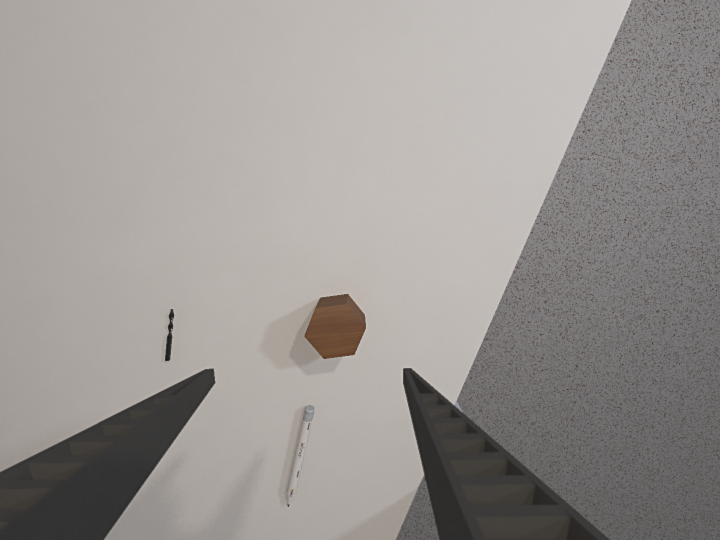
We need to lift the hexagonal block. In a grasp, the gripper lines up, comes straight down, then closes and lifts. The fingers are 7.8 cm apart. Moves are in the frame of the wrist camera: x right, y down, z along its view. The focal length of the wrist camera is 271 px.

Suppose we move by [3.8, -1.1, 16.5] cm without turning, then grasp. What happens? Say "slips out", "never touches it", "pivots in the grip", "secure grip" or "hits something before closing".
hits something before closing

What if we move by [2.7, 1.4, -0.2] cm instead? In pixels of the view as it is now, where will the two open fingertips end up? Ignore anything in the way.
[278, 411] and [469, 410]

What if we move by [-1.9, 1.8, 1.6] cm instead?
[193, 400] and [358, 399]
